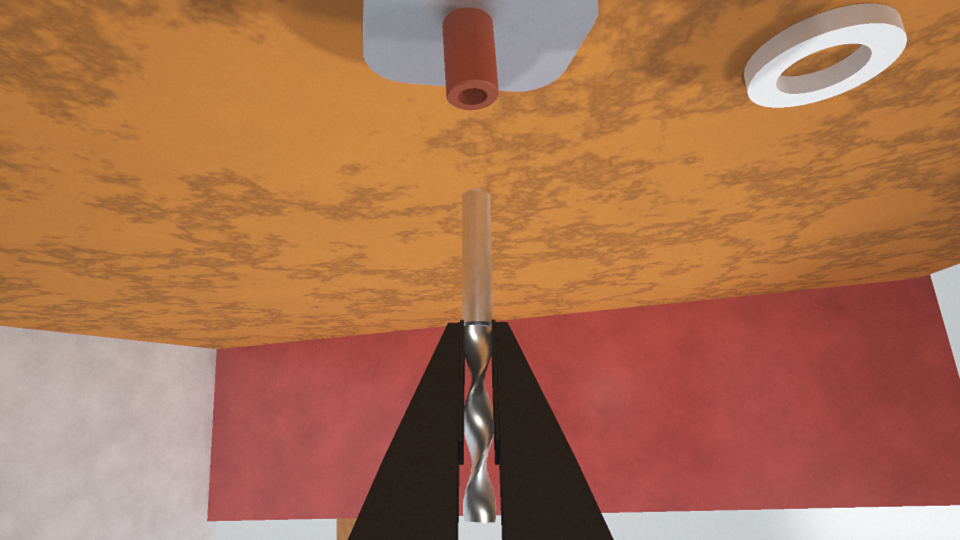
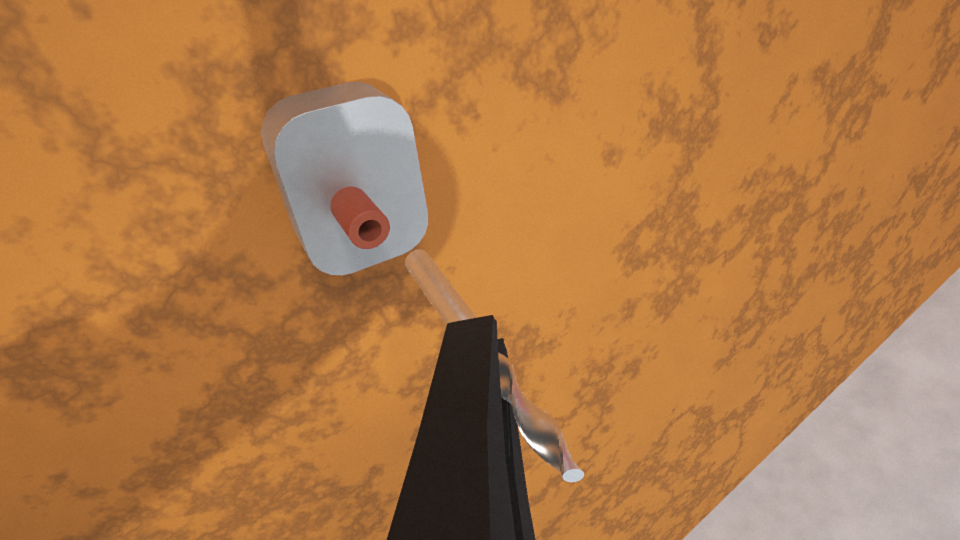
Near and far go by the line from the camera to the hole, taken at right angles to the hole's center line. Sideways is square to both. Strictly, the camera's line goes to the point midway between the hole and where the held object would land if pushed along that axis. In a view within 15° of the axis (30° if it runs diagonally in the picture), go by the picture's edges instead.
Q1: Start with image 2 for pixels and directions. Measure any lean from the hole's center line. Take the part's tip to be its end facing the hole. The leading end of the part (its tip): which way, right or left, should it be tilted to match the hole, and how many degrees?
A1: Left, 3°
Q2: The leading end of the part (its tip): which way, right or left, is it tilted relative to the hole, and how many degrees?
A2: Right, 3°
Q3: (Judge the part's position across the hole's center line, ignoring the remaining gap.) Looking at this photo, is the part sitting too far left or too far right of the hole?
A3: It's sitting too far right.
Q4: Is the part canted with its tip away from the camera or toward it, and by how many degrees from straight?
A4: Tip toward the camera, 3°
